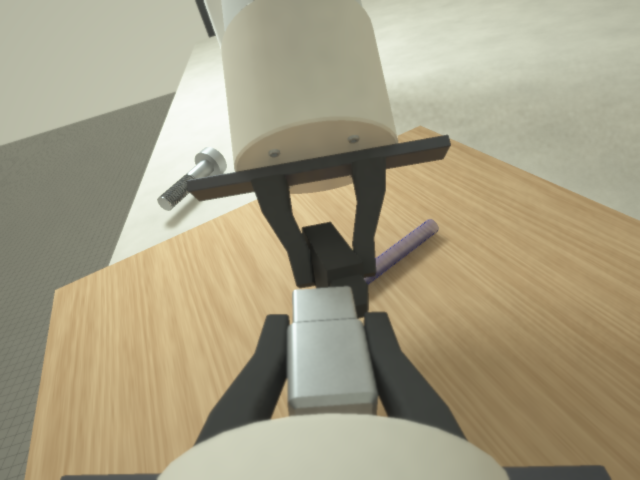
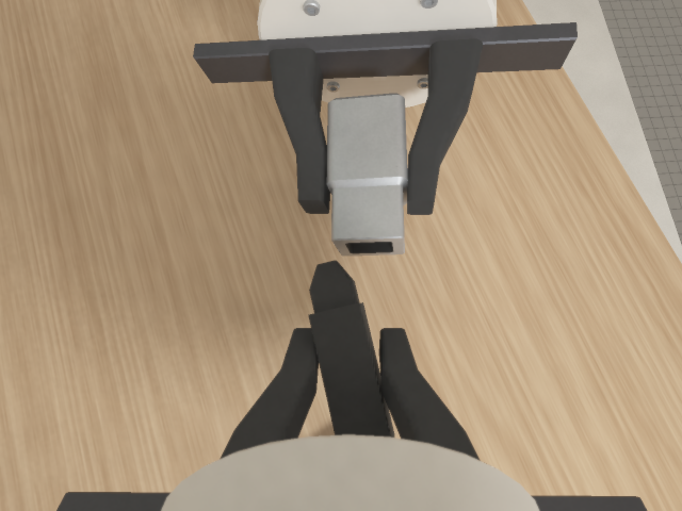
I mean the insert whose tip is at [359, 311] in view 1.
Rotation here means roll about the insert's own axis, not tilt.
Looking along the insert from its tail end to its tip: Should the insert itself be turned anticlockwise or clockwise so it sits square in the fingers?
clockwise
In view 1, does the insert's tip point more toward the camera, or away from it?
toward
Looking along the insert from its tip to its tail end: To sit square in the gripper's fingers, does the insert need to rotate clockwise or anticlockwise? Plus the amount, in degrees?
anticlockwise, 4.9°
